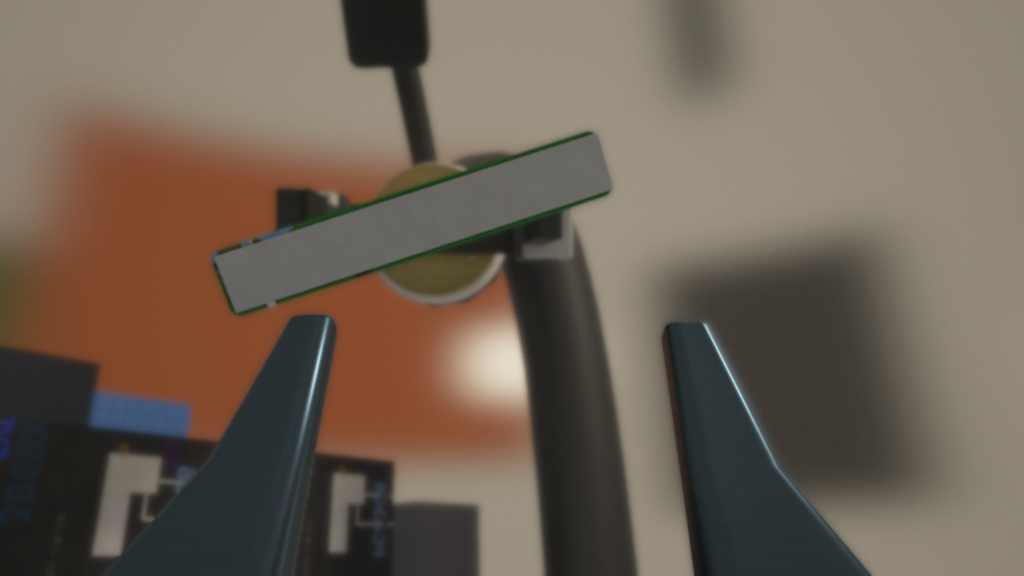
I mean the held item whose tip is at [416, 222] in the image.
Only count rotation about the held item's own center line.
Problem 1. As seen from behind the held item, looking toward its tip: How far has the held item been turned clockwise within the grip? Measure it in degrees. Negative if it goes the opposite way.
+19

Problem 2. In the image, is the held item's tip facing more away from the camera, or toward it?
Toward

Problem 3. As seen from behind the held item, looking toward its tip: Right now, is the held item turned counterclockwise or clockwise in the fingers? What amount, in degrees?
Clockwise, 19 deg

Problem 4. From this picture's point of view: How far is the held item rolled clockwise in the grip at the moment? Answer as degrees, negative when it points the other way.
-19

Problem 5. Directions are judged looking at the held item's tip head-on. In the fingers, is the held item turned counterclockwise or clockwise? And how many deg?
Counterclockwise, 19 deg
